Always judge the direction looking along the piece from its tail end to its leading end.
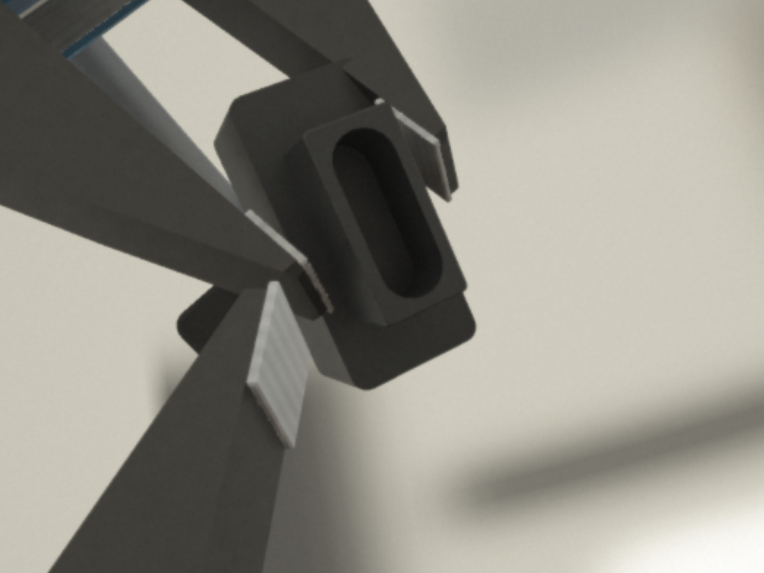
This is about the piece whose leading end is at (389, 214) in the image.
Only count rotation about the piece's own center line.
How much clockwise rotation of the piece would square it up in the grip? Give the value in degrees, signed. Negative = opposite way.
18.2
